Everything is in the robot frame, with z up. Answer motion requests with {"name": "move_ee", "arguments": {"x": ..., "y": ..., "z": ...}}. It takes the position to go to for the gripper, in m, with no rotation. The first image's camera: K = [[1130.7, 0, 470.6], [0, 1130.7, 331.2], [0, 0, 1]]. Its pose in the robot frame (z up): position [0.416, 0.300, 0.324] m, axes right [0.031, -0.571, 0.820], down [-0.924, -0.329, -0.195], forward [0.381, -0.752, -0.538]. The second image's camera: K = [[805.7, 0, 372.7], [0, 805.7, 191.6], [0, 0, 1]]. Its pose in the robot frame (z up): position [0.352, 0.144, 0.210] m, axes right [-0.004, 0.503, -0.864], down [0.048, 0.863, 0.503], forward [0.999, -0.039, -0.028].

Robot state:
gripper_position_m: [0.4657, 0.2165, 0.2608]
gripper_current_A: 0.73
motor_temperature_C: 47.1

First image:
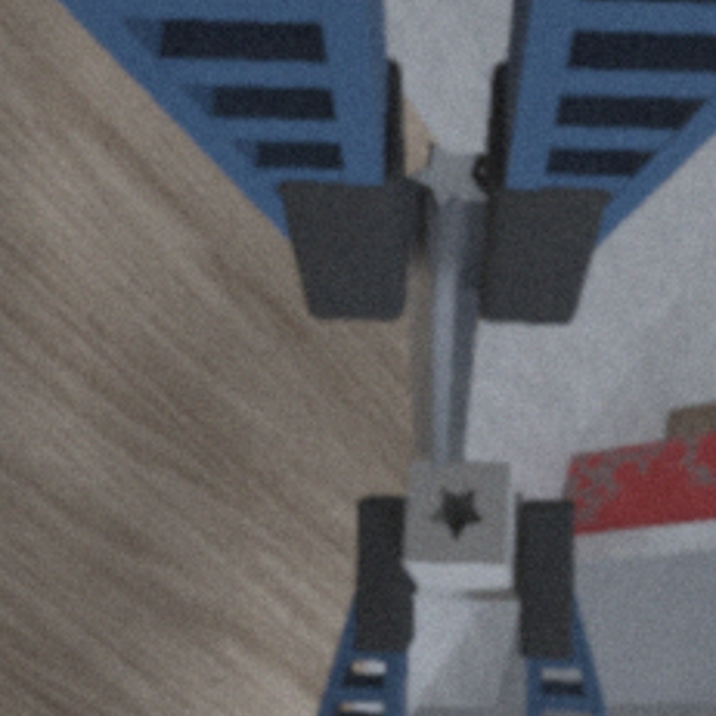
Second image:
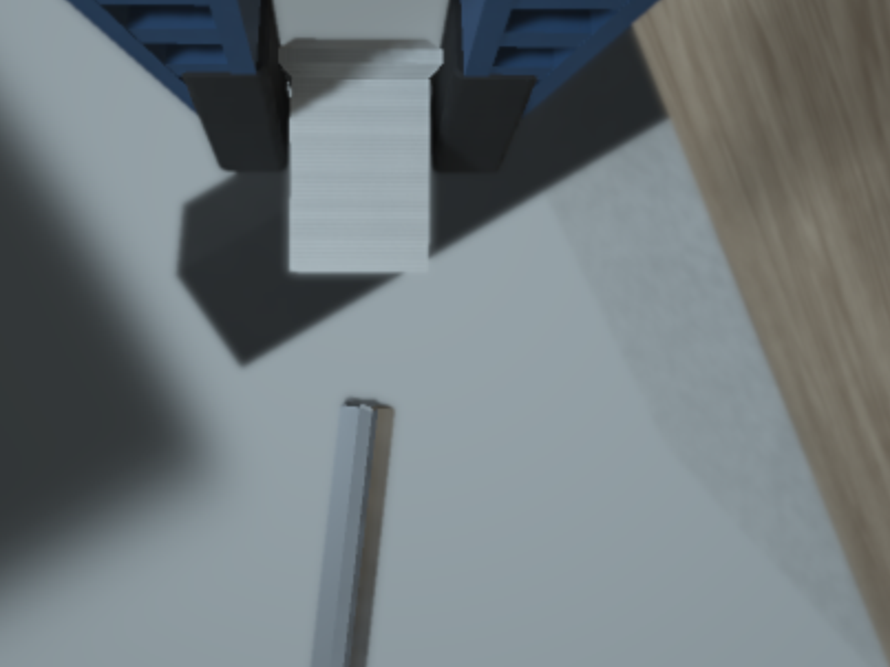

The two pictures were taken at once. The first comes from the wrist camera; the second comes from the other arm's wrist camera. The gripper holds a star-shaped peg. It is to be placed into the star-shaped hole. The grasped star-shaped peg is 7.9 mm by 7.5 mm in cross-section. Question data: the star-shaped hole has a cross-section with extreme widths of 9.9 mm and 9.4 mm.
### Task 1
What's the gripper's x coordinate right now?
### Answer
0.4657 m

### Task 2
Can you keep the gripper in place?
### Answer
{"name": "move_ee", "arguments": {"x": 0.4657, "y": 0.2165, "z": 0.2608}}

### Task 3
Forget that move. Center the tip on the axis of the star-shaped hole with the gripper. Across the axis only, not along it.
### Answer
{"name": "move_ee", "arguments": {"x": 0.4607, "y": 0.2159, "z": 0.2617}}
